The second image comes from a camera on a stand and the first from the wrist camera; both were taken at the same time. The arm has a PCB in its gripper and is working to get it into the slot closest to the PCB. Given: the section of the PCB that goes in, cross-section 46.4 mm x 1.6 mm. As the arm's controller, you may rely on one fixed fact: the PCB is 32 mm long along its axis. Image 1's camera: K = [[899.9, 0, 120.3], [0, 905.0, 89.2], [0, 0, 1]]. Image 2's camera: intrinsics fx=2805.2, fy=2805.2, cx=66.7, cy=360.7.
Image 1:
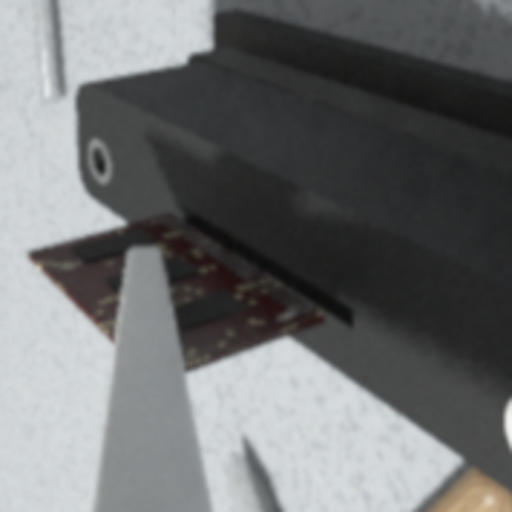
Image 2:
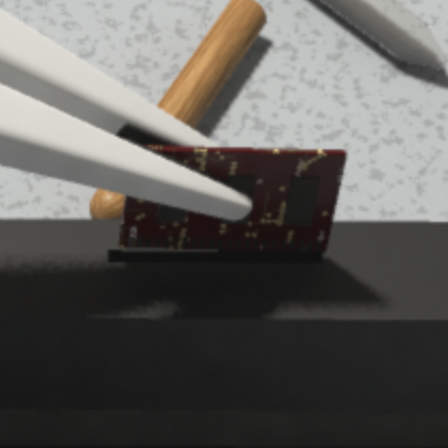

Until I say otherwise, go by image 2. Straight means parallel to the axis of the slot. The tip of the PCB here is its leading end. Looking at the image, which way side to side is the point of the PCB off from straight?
Left
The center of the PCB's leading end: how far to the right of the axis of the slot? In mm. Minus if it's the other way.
1
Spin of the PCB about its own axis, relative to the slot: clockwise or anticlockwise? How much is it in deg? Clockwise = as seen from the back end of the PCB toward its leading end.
Anticlockwise, 1°
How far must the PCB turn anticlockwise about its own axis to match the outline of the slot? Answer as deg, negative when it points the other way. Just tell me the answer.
-1
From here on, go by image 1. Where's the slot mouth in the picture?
(257, 259)
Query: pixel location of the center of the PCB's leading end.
(239, 261)
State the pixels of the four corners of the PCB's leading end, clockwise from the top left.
(172, 213), (324, 312), (323, 321), (173, 220)
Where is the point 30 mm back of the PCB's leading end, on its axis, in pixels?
(91, 306)
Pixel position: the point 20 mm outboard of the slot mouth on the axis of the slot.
(164, 290)
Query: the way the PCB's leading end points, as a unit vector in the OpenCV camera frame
[0.88, -0.17, 0.45]
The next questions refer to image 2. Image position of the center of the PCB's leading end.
(222, 248)
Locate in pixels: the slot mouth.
(215, 256)
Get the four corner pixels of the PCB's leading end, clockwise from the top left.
(120, 243), (323, 247), (324, 252), (120, 248)
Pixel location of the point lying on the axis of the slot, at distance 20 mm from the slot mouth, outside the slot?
(223, 196)
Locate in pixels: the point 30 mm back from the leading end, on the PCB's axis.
(238, 155)
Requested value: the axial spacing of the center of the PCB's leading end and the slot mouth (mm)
3 mm
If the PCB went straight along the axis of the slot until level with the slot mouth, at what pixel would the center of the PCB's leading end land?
(221, 257)
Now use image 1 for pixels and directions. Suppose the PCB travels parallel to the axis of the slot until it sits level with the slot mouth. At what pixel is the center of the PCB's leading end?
(252, 256)
